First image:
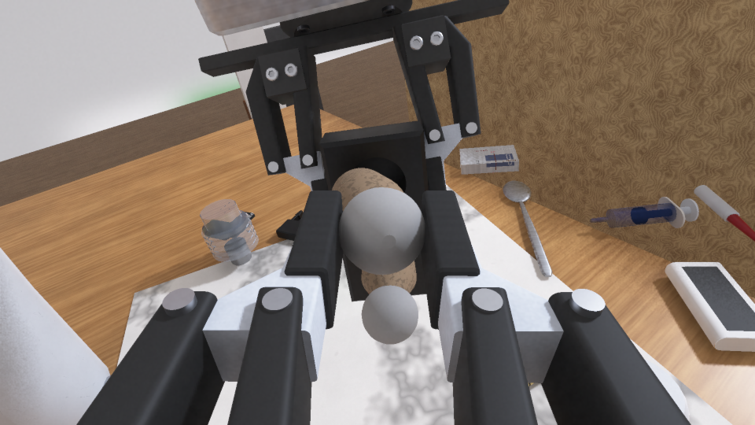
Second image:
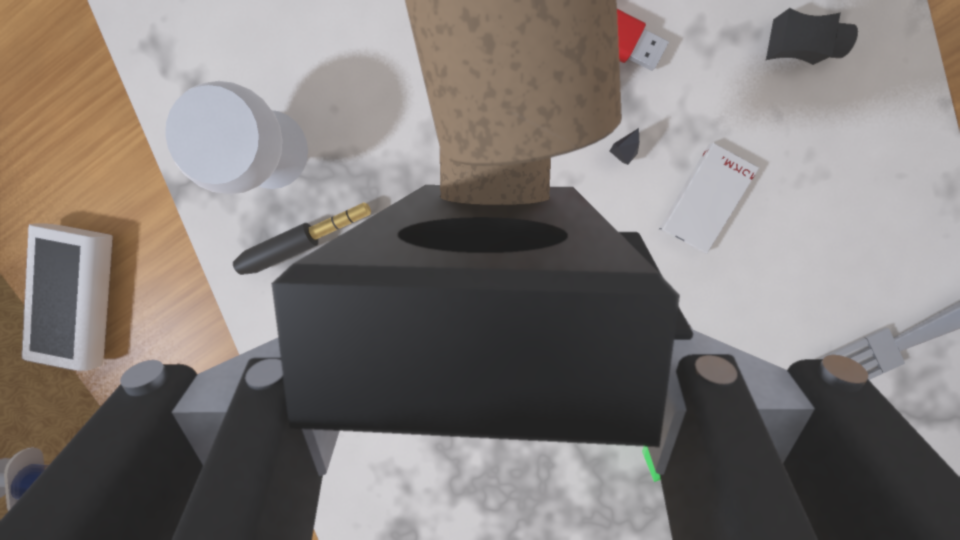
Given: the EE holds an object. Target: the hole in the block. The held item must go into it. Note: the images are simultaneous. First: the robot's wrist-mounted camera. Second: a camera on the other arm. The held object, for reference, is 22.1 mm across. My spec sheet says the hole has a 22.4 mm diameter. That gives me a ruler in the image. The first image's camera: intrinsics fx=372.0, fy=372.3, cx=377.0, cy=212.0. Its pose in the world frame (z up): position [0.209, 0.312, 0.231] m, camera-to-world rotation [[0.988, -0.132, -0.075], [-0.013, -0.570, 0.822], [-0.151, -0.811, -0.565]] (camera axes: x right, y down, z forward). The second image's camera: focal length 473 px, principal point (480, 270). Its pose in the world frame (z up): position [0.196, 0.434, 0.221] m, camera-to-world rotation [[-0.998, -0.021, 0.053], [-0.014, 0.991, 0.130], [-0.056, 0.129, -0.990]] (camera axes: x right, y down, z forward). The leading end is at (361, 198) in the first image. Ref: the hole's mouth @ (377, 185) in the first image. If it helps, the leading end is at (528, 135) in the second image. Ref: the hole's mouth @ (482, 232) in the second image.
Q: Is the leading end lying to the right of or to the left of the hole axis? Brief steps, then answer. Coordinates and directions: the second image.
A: Leading end at (528, 135), hole at (482, 232)
Gap along the axis ≈ 12.4 mm
Pushed straight in, it lands at (525, 233)
Its miss has a component of 42.8 px to the right
Scale that way ≈ 7.59 px/mm
Offset = 42.8 / 7.59 = 5.6 mm
=> Right
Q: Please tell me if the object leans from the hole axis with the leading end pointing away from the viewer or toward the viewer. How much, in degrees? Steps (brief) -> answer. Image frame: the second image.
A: If it were straight, the object would be seen about 89° from end-on
It's seen about 75° from end-on
Its tail end leans 89 - 75 = 14° toward the viewer, so its leading end points away from the viewer
=> Away, 14 deg
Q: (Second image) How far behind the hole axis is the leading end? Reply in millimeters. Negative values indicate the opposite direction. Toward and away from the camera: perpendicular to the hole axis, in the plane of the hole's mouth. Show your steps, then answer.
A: The second image: leading end at (528, 135), hole at (482, 232)
The first image: leading end at (361, 198), hole at (377, 185)
Let g be the gap along the axis, d the offset away from the second image's camera, and s the offset to the right in the second image
s ≈ 5.6 mm
In the second image it looks 12.0 mm out along the axis: 0.98 g + 0.21 d - 0.01 s = 12.0
In the first image it looks 5.1 mm out along the axis: 0.37 g + 0.91 d + 0.17 s = 5.1
Solving: g = 12.4 mm, d = -0.5 mm
=> -0.5
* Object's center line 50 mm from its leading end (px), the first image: (381, 230)
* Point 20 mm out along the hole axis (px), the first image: (376, 206)
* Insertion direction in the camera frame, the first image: [0.01, -0.44, 0.90]
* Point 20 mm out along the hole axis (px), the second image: (483, 69)
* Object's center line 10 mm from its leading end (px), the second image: (516, 47)
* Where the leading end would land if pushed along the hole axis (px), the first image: (363, 185)
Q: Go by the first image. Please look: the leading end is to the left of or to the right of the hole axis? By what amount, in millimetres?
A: Left, 5.6 mm
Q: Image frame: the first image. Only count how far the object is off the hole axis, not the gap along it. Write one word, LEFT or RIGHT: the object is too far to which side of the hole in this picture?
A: LEFT
